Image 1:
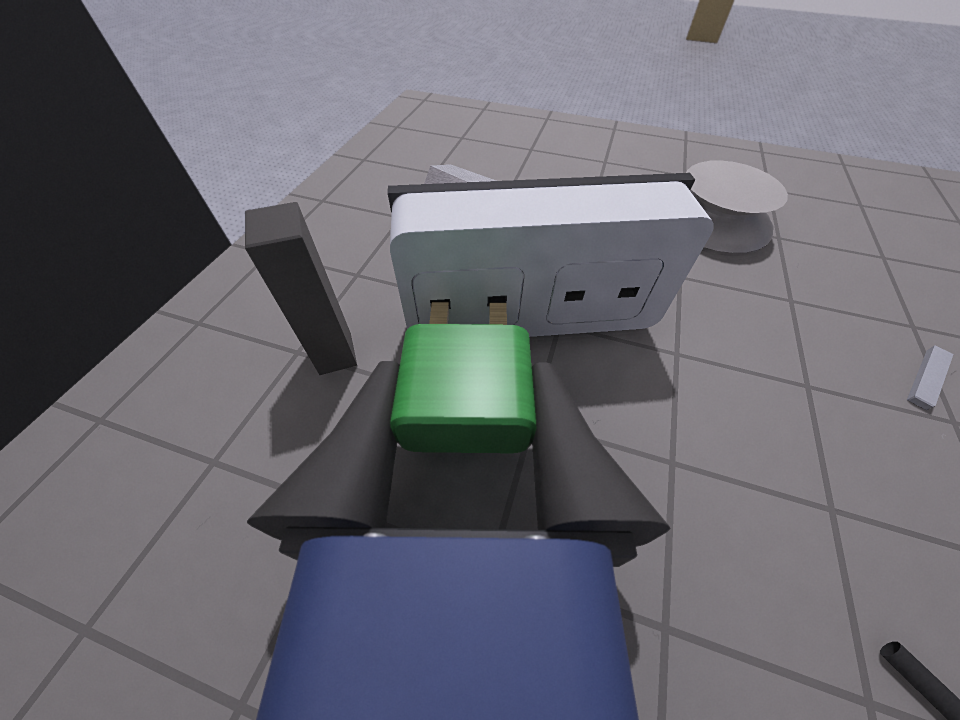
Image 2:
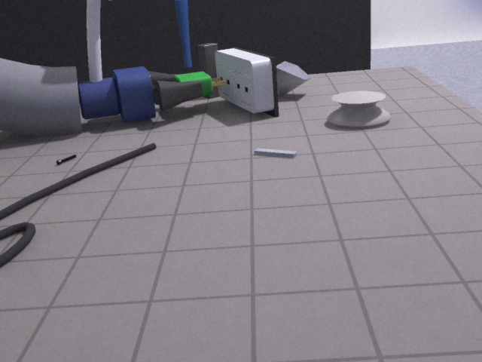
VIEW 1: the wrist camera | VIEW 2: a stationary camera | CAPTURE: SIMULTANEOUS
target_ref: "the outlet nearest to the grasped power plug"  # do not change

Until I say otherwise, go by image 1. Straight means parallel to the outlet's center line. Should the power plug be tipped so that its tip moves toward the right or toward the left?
Its tip should move toward the left.

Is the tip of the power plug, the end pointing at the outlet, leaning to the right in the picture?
Yes

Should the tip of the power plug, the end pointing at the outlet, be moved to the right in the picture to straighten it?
No
